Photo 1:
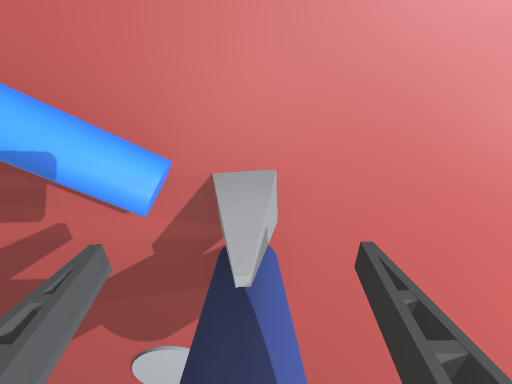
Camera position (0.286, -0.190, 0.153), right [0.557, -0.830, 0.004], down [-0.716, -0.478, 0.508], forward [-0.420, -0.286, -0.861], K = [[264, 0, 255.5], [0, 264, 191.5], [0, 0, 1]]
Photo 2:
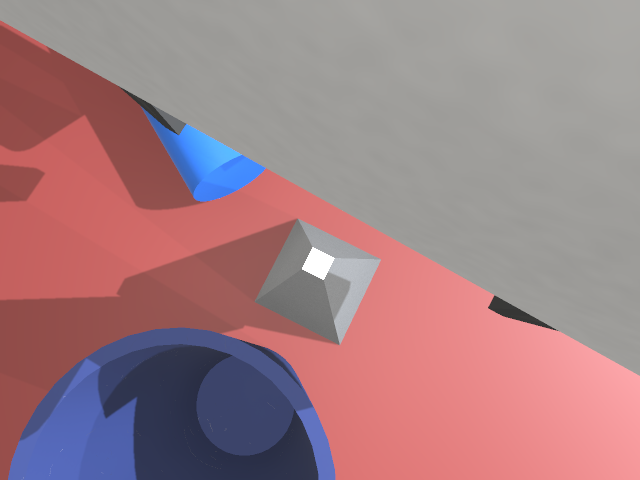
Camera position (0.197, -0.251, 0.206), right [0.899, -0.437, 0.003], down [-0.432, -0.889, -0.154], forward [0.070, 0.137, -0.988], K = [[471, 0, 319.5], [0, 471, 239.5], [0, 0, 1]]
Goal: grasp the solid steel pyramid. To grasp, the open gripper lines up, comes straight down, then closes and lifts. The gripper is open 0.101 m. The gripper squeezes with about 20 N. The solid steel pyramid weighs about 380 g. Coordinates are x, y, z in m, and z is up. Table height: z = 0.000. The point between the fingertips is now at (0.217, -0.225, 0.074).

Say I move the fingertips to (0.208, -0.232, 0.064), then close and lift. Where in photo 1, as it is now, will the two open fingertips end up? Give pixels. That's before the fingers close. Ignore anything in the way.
(126, 260) and (346, 257)

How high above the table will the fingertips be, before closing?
0.064 m

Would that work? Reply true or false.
true

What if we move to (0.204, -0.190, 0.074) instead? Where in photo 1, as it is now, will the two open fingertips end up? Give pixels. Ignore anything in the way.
(7, 242) and (267, 239)

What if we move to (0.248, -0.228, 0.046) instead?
(166, 173) and (389, 171)
